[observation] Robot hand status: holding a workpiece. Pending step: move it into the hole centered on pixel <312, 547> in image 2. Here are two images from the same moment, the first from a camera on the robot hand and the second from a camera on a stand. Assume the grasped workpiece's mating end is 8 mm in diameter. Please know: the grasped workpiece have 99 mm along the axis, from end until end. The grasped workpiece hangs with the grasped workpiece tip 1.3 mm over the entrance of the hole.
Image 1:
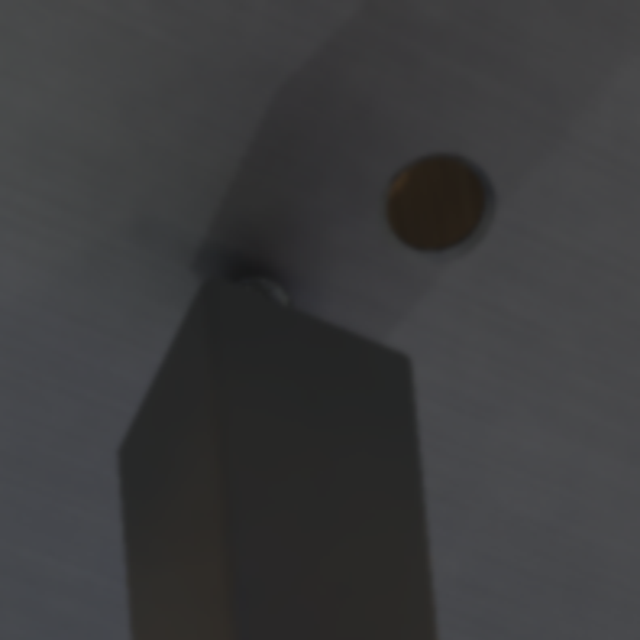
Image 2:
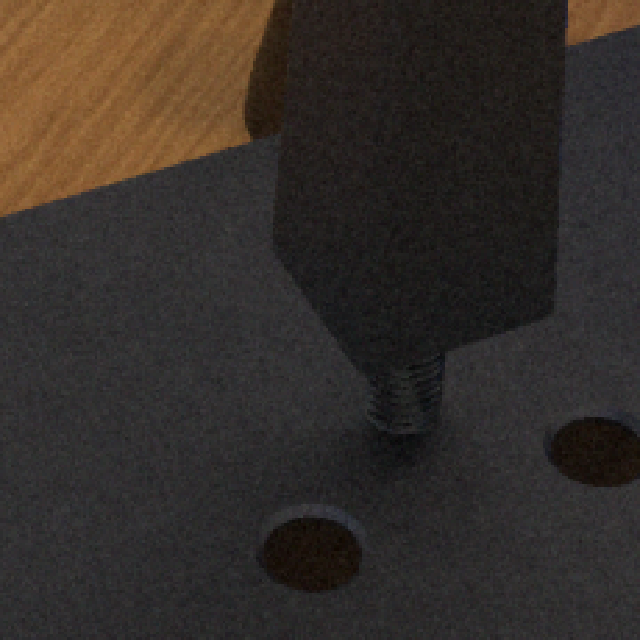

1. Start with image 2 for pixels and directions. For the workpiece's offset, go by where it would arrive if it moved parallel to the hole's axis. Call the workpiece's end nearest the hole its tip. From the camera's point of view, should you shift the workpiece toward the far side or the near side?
The near side
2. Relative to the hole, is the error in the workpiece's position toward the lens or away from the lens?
Away from the lens
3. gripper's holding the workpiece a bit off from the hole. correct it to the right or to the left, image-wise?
to the left
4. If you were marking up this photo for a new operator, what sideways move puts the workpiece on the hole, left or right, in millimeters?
Left, 8 mm
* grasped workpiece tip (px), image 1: (253, 313)
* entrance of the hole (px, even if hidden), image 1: (287, 471)
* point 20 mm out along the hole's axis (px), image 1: (298, 585)
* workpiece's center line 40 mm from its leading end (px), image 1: (274, 553)
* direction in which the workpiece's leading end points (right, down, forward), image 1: [0.00, -0.67, 0.74]
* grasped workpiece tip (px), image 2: (402, 409)
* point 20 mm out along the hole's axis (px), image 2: (317, 401)
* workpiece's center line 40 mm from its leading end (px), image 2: (423, 98)
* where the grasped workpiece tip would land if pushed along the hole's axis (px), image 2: (401, 418)
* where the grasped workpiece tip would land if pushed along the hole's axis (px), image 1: (253, 306)
